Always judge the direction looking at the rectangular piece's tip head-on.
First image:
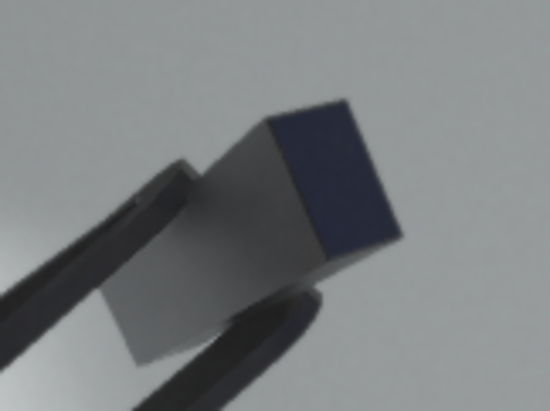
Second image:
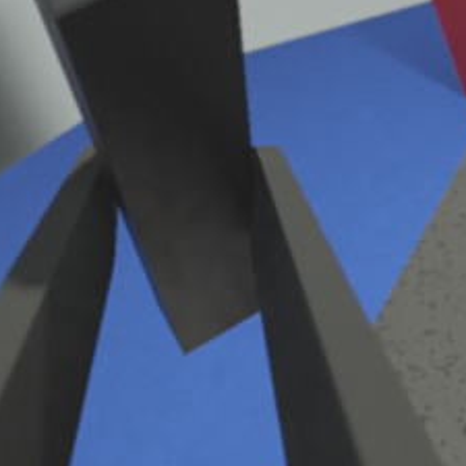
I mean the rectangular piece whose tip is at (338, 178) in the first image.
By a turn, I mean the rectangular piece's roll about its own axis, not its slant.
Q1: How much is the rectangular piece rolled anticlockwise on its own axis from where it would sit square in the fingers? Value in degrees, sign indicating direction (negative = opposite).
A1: -28
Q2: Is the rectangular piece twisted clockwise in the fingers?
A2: yes
